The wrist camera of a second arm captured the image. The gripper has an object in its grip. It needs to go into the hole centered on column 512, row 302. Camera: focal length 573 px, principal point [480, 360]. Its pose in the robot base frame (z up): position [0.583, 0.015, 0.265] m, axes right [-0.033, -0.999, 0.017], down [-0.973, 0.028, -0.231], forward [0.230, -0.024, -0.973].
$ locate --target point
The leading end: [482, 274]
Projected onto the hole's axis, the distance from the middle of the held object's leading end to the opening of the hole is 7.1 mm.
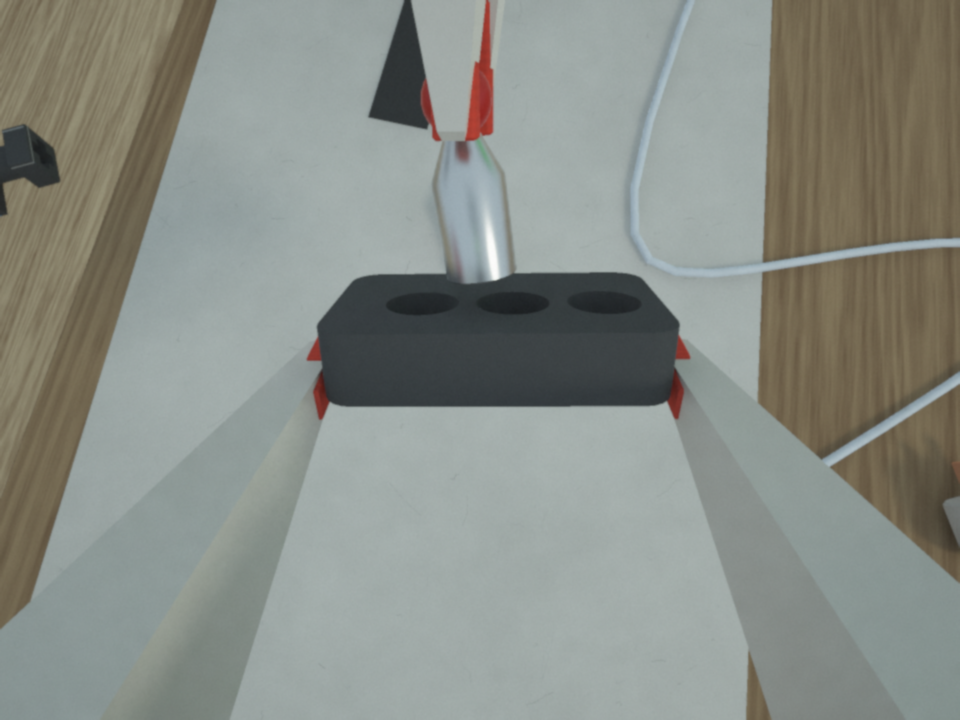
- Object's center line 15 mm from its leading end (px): [471, 203]
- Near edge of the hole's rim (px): [513, 314]
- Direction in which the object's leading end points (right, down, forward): [0.14, 0.91, 0.39]
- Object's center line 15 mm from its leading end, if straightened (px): [481, 203]
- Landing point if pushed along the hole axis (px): [482, 306]

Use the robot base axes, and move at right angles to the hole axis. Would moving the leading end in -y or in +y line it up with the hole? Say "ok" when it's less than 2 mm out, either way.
-y

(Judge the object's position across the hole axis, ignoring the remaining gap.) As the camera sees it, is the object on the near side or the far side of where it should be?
the near side

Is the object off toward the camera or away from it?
toward

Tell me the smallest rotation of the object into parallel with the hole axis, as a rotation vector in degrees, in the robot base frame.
[4, -1, -6]

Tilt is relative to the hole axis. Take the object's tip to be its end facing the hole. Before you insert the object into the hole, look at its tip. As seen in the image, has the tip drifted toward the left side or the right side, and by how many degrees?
The right side, 7 degrees

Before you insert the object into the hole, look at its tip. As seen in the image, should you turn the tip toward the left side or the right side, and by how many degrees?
The left side, 7 degrees

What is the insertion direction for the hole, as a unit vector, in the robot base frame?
[-0.80, 0.00, -0.60]
